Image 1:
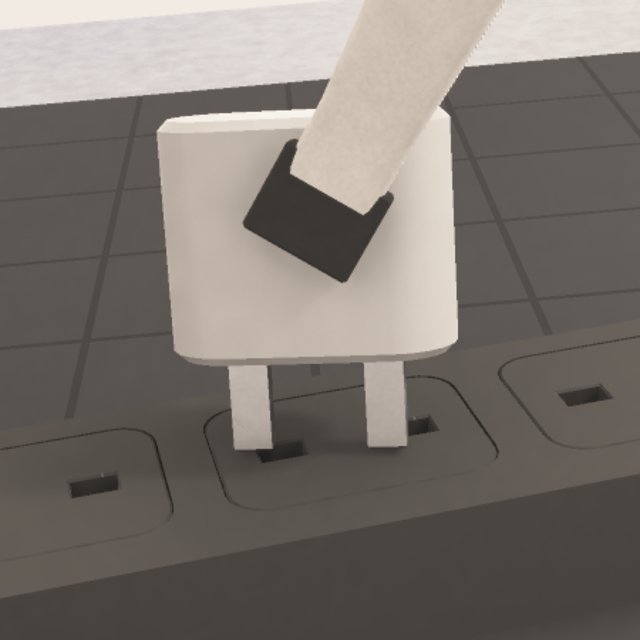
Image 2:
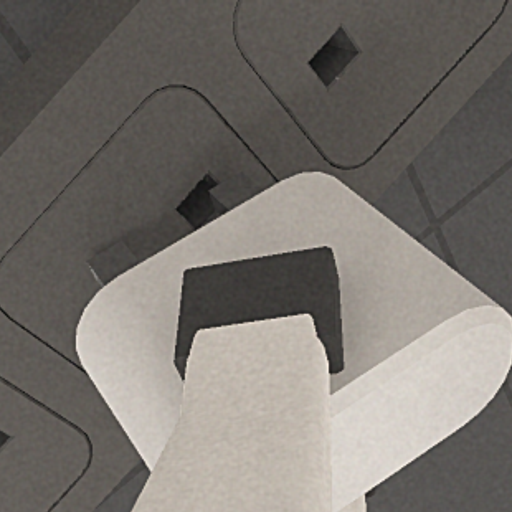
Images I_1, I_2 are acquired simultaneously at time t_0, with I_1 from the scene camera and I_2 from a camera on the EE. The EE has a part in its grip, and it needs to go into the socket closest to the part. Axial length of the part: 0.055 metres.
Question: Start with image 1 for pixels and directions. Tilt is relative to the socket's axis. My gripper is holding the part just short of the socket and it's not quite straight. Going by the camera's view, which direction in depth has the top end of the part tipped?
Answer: Away from the camera
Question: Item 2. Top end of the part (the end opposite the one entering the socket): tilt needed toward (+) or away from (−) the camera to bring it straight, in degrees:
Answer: 13°
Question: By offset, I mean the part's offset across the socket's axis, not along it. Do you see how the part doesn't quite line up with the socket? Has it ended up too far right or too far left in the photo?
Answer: It's ended up too far left.
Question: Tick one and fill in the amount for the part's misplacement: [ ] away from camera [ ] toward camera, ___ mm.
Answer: Toward camera, 3.2 mm
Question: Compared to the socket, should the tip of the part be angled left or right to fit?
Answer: Right.
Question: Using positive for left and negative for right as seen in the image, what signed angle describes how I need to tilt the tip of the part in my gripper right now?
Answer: -2°
